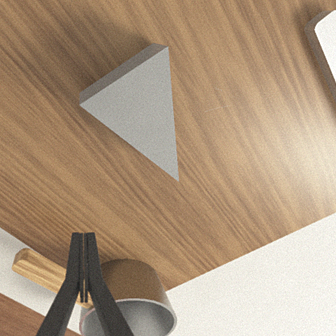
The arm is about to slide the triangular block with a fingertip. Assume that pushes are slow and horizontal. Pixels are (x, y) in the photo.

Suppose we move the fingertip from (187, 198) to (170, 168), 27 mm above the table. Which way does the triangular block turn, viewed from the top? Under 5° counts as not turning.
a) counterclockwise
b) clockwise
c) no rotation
c
